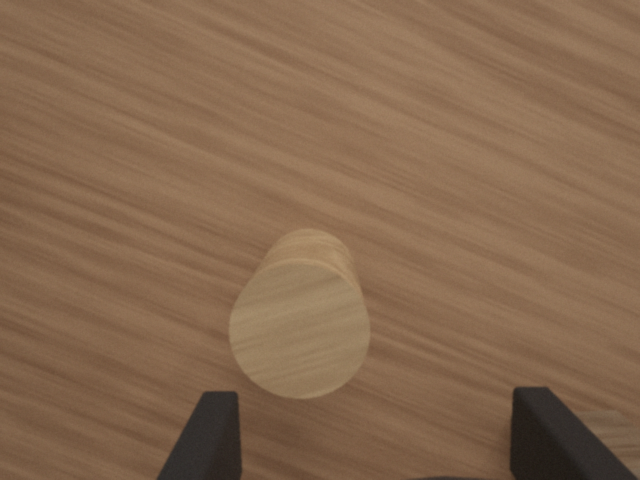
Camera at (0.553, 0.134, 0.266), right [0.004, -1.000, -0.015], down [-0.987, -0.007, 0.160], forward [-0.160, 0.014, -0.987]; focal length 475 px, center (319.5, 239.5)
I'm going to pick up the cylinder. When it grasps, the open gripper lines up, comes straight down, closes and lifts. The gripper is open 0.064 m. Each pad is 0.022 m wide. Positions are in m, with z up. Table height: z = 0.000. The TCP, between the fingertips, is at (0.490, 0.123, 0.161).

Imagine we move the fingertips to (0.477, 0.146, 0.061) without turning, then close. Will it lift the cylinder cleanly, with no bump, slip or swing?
Yes.
